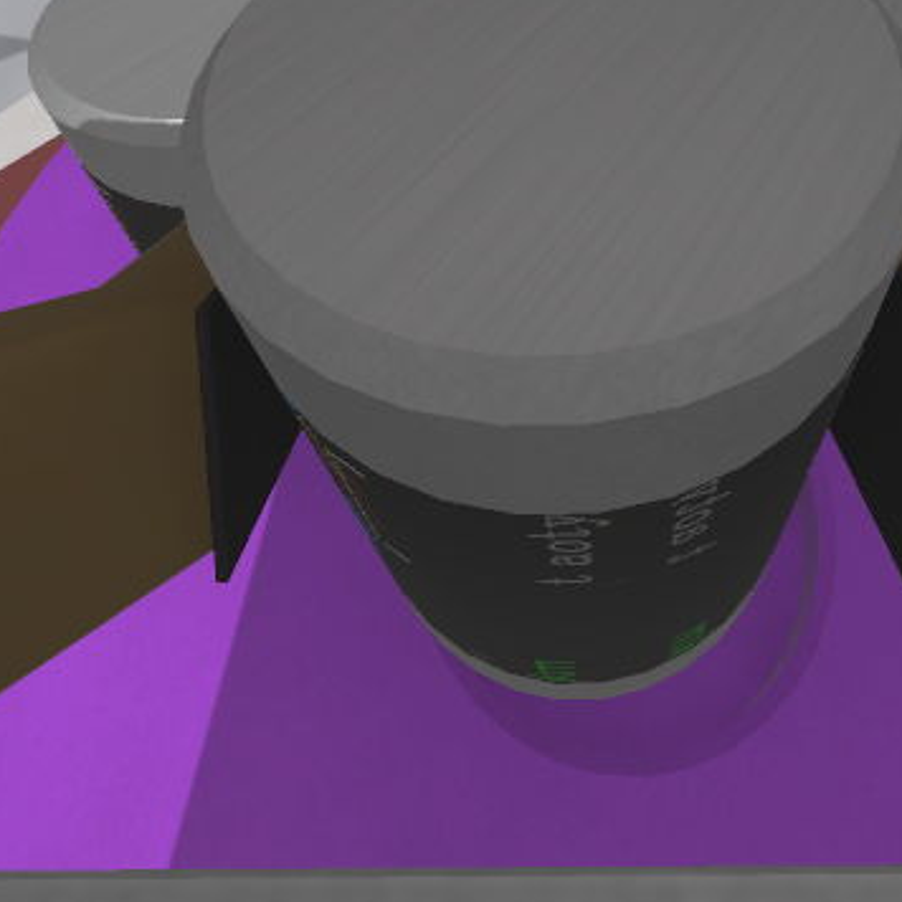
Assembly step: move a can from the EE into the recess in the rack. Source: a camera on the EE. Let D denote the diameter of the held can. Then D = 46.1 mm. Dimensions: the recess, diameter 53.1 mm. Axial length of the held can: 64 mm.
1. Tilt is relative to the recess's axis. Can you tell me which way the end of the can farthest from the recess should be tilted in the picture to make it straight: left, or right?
Right

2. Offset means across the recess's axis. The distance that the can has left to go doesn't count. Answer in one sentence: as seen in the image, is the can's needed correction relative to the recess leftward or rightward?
Its needed correction is rightward.

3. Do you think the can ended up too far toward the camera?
Yes

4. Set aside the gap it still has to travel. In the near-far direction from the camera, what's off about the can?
It's too near the camera.

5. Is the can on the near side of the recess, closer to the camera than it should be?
Yes
